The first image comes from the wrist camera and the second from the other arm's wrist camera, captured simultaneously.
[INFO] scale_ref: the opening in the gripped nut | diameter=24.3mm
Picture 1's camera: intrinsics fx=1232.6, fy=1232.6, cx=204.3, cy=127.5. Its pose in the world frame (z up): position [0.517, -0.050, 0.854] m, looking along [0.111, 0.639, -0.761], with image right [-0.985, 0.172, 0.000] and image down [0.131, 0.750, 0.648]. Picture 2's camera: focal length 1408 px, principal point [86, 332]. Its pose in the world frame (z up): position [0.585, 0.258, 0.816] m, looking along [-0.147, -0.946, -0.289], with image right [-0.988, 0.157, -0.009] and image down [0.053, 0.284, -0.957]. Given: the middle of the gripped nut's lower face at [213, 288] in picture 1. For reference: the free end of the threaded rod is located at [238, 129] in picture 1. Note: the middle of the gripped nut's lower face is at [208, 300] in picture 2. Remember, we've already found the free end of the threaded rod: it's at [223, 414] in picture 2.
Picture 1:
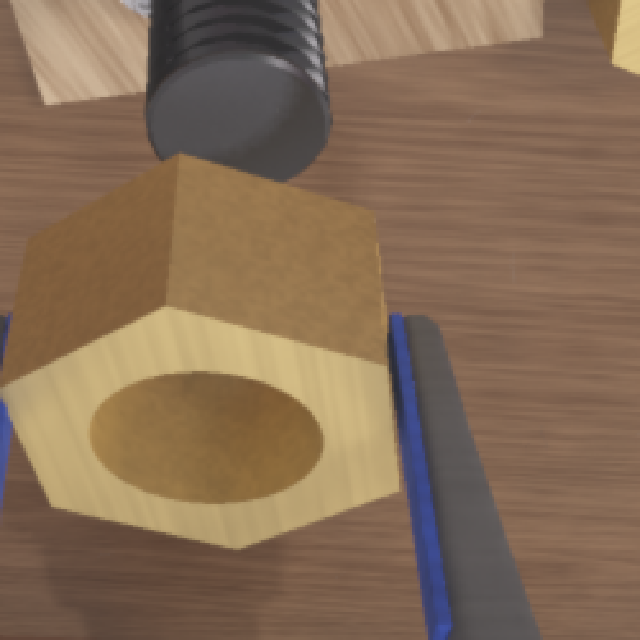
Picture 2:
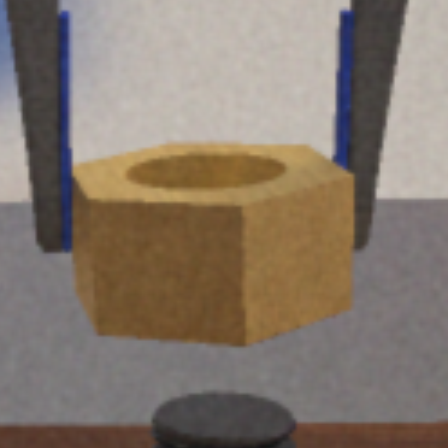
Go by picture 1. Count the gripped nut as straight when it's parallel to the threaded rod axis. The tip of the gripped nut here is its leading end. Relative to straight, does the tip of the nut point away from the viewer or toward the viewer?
toward
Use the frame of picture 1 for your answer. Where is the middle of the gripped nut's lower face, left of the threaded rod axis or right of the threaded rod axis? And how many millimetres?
left, 3.3 mm
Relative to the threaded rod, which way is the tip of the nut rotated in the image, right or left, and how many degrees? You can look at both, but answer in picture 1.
Right, 3 degrees
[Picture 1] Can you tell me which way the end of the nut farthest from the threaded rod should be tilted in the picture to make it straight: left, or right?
Right
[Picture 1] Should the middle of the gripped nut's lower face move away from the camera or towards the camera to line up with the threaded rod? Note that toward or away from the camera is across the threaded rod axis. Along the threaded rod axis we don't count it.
towards
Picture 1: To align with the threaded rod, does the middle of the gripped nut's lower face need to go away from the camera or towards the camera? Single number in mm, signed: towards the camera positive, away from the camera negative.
6.2
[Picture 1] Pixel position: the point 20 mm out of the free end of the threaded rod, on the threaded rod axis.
[242, 244]
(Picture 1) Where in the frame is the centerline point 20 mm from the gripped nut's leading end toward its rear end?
[205, 438]
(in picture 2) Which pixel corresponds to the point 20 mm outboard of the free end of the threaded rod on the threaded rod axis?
[225, 295]
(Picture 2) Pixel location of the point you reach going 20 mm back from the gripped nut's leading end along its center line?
[205, 173]
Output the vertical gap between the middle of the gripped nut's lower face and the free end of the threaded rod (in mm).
20.9 mm
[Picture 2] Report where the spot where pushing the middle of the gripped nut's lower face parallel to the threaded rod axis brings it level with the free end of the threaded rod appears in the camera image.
[206, 427]
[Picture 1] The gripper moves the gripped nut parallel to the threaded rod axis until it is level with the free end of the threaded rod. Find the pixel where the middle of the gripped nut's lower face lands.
[212, 166]
